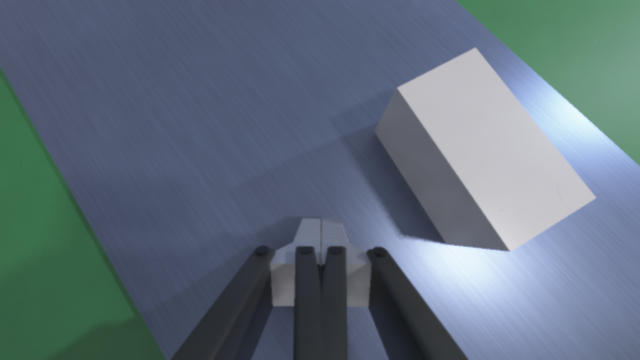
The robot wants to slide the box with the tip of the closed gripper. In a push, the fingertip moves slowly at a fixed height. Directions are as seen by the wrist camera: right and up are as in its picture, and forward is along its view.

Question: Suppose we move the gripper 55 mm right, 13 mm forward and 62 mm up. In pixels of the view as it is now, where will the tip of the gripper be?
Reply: [422, 115]

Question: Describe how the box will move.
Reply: It slides, and turns clockwise by about 25° (seen from above).

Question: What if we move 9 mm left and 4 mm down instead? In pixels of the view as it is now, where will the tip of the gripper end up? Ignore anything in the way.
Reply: [303, 242]

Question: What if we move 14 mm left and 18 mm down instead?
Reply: [291, 272]

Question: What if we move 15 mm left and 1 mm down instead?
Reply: [290, 237]

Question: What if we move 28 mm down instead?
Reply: [320, 291]

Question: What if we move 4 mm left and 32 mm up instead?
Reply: [312, 170]

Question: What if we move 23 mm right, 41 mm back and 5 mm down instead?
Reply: [393, 278]
